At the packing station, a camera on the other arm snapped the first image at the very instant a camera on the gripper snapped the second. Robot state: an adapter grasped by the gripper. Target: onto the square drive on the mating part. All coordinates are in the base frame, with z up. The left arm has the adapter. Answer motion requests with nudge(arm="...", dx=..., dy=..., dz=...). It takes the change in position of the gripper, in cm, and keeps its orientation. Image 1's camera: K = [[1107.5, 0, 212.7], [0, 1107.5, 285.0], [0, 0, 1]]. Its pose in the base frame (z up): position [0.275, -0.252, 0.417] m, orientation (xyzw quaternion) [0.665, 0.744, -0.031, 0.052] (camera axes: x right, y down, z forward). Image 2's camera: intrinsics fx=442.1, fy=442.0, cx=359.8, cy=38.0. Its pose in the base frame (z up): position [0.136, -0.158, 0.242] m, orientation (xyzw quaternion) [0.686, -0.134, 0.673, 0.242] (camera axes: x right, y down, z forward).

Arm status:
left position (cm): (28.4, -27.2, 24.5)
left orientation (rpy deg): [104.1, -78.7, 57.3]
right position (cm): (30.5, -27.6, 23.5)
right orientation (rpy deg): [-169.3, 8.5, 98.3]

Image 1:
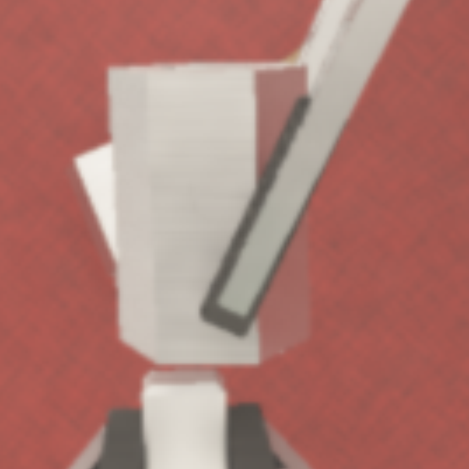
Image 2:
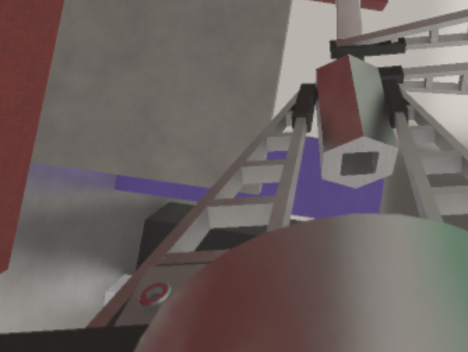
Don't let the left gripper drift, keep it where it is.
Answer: nudge(arm="left", dx=0.0, dy=0.0, dz=0.0)
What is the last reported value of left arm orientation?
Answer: [104.1, -78.7, 57.3]
